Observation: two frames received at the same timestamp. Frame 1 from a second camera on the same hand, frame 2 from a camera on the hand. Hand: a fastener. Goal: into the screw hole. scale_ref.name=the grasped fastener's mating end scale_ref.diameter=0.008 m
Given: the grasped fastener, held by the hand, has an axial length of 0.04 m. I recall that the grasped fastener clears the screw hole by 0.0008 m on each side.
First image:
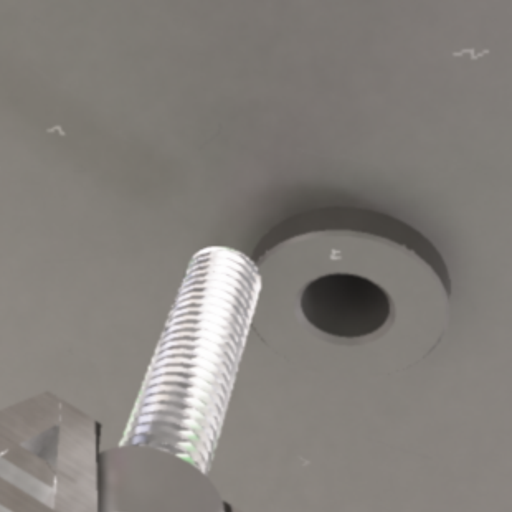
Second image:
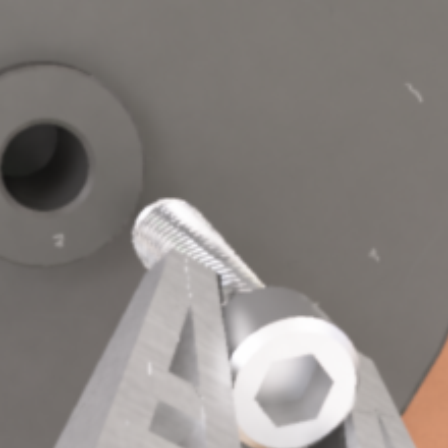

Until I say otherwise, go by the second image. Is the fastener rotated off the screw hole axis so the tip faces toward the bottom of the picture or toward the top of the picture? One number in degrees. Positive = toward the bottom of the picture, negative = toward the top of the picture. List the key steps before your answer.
Tip at [167, 232]
30 mm back along its center line: [256, 343]
If it were straight, that would be at [245, 304]
The difference has a component of 40.5 px toward the bottom of the picture
At about 10.87 px/mm, that's 40.5 / 10.87 = 3.7 mm
Its tail end leans asin(3.7 / 30) = 7° that way, so its tip points toward the top of the picture
=> -7
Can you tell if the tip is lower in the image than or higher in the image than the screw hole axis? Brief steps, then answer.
Tip at [167, 232], screw hole at [45, 168]
Gap along the axis ≈ 3.7 mm
Pushed straight in, it lands at [159, 225]
Its miss has a component of 62.2 px toward the bottom of the picture
Scale that way ≈ 9.12 px/mm
Offset = 62.2 / 9.12 = 6.8 mm
=> lower
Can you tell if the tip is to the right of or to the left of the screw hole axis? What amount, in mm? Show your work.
Tip at [167, 232], screw hole at [45, 168]
Gap along the axis ≈ 3.7 mm
Pushed straight in, it lands at [159, 225]
Its miss has a component of 113.0 px right
Scale that way ≈ 9.14 px/mm
Offset = 113.0 / 9.14 = 12.4 mm
=> 12.4 mm right
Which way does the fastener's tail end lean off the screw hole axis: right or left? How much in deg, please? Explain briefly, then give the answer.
Tip at [167, 232]
30 mm back along its center line: [256, 343]
If it were straight, that would be at [245, 304]
The difference has a component of 12.5 px right
At about 10.89 px/mm, that's 12.5 / 10.89 = 1.1 mm
Its tail end leans asin(1.1 / 30) = 2° that way, so its tip points left
=> 2° right
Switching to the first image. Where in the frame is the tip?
[224, 275]
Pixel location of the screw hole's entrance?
[344, 310]
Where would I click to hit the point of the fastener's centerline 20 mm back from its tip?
[181, 404]
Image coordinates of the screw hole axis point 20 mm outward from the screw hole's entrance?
[328, 458]
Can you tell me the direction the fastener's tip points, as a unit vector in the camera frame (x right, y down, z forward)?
[0.24, -0.51, 0.83]
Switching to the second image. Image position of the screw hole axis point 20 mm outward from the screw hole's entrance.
[78, 205]
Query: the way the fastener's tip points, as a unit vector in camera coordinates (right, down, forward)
[-0.27, -0.36, 0.89]
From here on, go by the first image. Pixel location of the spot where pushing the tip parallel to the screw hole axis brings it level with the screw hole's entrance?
[229, 252]
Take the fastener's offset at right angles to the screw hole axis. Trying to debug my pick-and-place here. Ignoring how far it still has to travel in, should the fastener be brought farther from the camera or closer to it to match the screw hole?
Farther
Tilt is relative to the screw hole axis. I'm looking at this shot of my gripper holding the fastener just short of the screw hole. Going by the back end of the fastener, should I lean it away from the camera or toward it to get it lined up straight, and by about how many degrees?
Away from the camera, 7°
